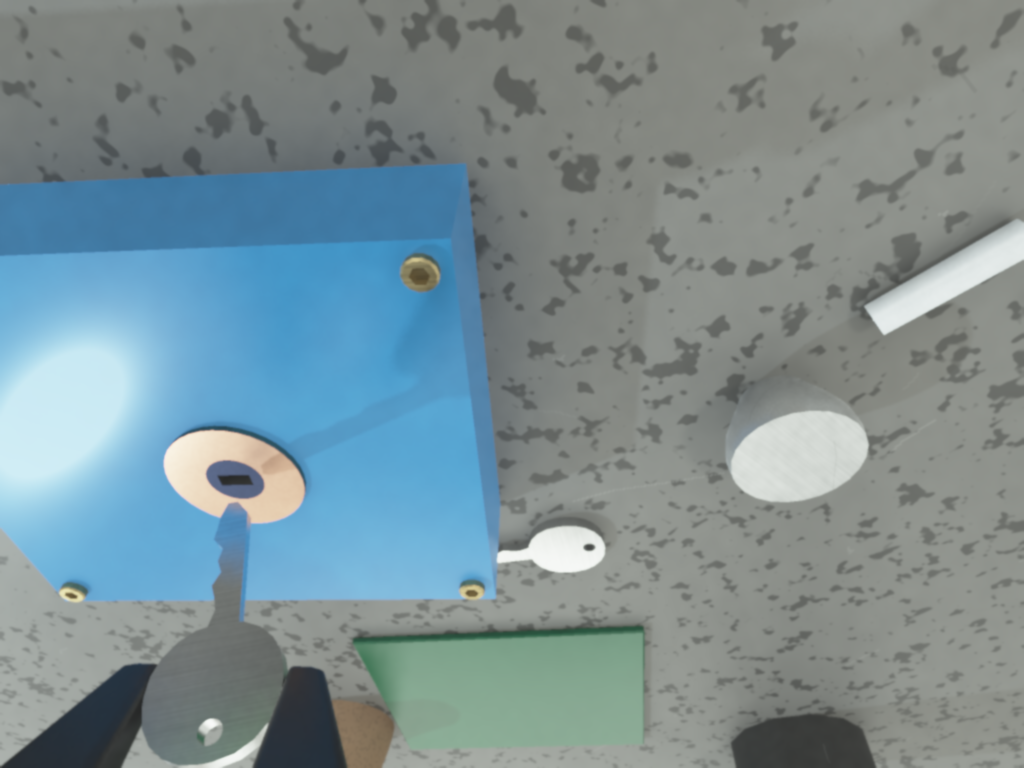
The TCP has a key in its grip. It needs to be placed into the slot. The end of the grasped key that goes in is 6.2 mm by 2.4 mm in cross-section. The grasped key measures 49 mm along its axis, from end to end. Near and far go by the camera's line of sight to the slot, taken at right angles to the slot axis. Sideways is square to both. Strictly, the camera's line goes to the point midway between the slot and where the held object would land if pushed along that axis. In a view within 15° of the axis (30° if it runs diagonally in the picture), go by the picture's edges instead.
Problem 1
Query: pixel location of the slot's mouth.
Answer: (235,480)

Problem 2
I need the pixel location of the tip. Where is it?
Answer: (234,505)

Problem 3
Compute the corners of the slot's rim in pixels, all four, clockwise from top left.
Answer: (216,475), (249,474), (253,484), (222,485)

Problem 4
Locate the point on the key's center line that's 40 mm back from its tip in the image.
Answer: (216,707)

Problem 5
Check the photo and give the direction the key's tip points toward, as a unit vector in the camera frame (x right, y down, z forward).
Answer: [-0.20, -0.72, 0.66]

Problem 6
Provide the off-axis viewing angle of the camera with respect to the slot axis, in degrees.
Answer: 53 degrees

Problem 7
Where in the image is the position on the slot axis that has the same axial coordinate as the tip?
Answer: (226,500)

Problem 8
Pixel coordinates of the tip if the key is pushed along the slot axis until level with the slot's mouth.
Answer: (244,485)

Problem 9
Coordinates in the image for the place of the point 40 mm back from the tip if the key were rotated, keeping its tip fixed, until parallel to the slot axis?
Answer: (148,699)

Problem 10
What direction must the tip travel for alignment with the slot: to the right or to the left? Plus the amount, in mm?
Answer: Left, 2 mm

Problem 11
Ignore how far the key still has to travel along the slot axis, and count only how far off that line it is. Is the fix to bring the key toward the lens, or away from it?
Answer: Toward the lens, 1 mm.

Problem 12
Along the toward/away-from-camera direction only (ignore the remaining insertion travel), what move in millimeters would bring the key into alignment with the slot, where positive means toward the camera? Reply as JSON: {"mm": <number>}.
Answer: {"mm": 1}

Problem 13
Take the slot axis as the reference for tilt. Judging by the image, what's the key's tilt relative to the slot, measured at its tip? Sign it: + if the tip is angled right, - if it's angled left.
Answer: -15°

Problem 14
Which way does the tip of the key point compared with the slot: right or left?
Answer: Left
